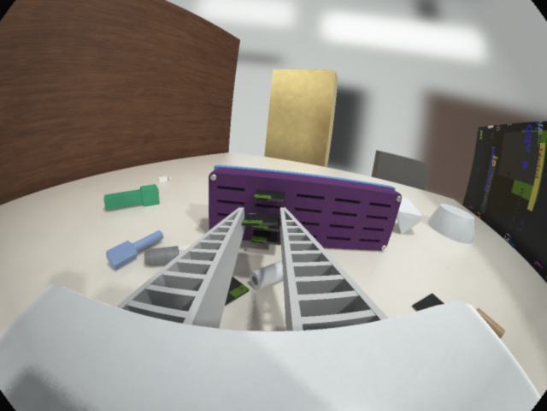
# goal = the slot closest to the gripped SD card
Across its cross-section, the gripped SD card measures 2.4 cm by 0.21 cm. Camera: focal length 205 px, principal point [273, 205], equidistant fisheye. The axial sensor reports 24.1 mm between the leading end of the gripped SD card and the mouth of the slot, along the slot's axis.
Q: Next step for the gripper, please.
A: Tilt the gripped SD card's tail end 12° farther from the camera, pivoting on its leading end. Roll it 6° clockwise, as seen from its tail end. Shift the gripped SD card 3.4 mm right and 1.9 mm farther from the camera. Then slide it straight in.
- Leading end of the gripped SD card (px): [263, 214]
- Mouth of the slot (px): [269, 206]
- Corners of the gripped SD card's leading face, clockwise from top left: [248, 213], [279, 213], [279, 215], [248, 215]
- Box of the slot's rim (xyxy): [255, 203, 283, 209]
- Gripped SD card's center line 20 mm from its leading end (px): [262, 220]
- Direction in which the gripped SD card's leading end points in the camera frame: [0.01, -0.15, 0.99]
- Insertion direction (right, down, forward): [0.03, -0.34, 0.94]
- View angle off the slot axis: 21°
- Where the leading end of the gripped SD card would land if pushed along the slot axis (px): [265, 203]
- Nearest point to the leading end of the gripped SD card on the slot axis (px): [267, 217]
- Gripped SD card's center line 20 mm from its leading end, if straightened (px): [261, 225]
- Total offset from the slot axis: 3.9 mm
